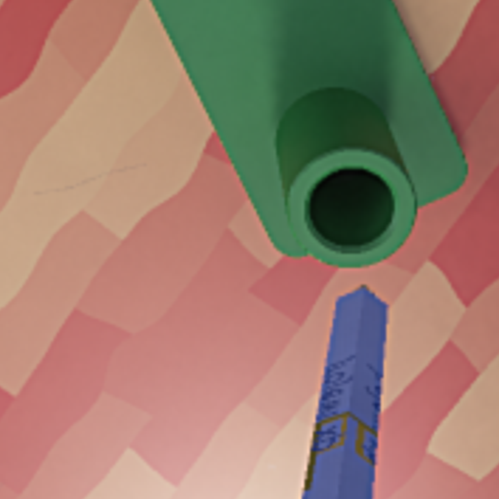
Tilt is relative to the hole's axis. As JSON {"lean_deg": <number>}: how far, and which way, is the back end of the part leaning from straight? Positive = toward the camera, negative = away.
{"lean_deg": 7}

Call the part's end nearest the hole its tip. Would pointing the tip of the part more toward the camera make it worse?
No

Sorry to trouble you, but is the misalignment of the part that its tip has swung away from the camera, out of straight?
Yes

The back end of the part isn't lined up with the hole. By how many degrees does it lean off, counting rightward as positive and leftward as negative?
-8°

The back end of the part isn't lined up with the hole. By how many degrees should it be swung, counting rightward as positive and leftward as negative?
+8°

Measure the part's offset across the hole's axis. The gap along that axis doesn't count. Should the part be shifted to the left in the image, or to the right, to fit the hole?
It should be shifted to the right.

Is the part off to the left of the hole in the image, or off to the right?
It's off to the left.
